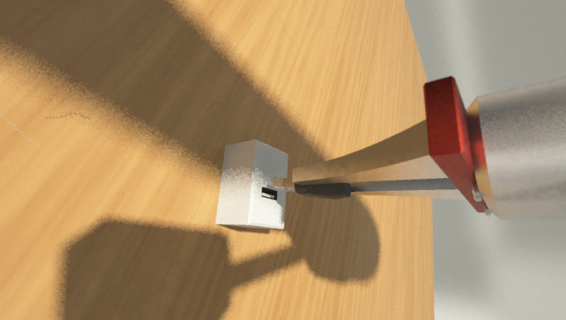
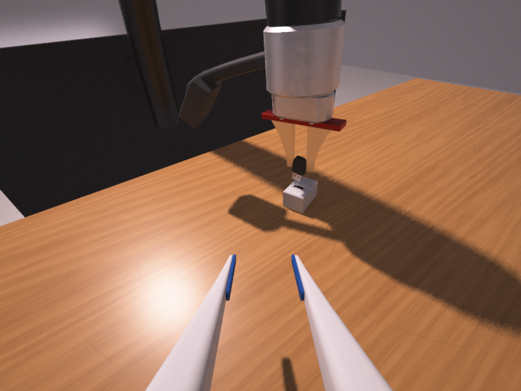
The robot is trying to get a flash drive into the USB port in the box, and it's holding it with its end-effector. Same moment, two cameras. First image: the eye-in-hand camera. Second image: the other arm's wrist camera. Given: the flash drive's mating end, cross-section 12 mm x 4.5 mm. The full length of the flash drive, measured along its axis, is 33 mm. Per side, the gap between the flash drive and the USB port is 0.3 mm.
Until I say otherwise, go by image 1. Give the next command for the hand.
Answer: Swing the flash drive's tail end 7.3° up in the image and 8.5° closer to the camera, pivoting on its tip. Shift the flash drive 4.2 mm down in the image and 3.8 mm farther from the camera. Then push it straight in.
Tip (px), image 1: (278, 184)
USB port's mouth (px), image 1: (269, 193)
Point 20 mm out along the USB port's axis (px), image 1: (302, 191)
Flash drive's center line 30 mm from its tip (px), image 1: (340, 188)
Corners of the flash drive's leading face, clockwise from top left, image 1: (273, 177), (285, 182), (283, 191), (272, 186)
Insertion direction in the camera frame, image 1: [-0.80, 0.12, 0.59]
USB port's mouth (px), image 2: (298, 187)
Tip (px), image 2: (296, 179)
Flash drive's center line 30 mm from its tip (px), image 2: (300, 160)
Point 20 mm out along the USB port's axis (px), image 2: (299, 174)
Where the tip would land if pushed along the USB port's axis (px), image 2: (296, 185)
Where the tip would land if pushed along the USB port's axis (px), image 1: (264, 185)
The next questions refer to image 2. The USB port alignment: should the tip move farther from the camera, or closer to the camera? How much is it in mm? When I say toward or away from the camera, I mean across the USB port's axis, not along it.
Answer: Closer, 4.9 mm
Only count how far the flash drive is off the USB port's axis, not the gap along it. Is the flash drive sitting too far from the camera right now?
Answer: Yes
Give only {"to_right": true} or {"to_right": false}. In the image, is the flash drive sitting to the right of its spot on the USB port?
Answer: {"to_right": false}
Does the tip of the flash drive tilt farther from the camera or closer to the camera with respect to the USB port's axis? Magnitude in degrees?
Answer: Farther, 9.1°
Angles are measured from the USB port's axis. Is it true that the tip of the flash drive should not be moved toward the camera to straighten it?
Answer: No
